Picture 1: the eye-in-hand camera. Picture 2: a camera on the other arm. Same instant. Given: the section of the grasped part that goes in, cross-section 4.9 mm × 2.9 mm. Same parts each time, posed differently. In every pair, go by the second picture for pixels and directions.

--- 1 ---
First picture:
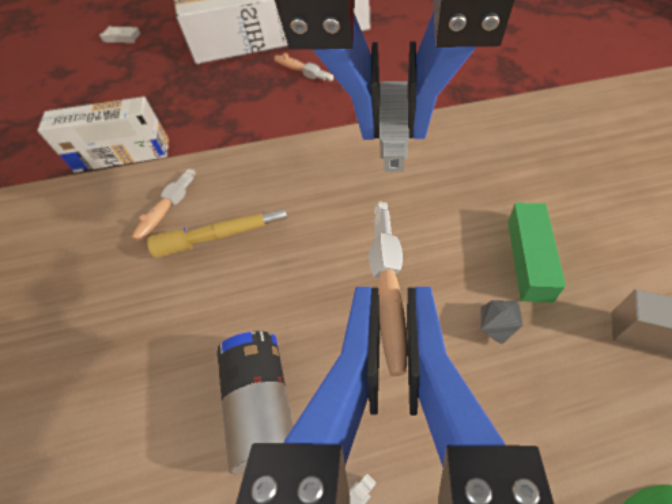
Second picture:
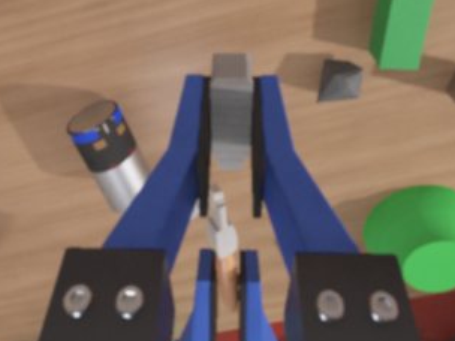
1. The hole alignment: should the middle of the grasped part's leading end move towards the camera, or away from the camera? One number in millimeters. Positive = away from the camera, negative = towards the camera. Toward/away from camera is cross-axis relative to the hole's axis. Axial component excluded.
-0.9

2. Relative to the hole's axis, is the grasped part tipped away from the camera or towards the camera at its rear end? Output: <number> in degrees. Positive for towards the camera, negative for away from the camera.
9

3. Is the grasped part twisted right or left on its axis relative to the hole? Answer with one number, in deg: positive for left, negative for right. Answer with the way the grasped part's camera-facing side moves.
-30

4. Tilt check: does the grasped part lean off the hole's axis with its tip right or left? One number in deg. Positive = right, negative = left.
-5

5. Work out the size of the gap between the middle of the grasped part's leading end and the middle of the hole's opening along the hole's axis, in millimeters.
16.4 mm

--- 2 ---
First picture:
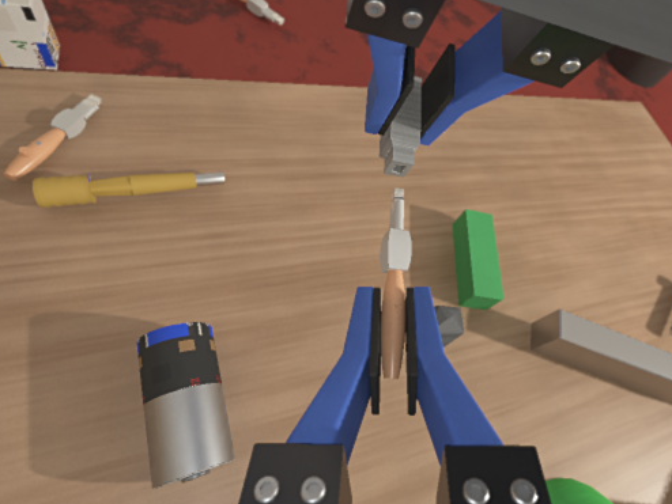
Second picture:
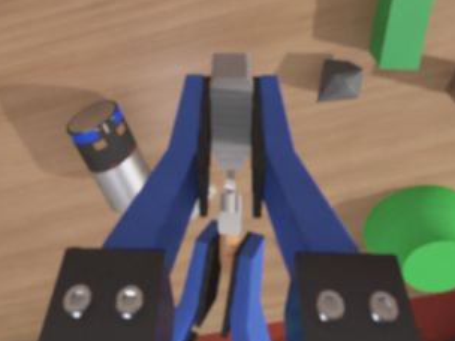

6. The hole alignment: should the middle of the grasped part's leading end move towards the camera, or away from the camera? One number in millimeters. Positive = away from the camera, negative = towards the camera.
0.0

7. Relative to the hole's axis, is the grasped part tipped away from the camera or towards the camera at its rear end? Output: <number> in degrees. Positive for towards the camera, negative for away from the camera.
0

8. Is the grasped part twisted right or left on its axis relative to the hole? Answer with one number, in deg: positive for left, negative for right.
0

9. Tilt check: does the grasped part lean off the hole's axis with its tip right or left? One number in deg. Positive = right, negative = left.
0

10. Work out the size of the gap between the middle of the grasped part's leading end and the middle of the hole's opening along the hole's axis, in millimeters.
7.9 mm
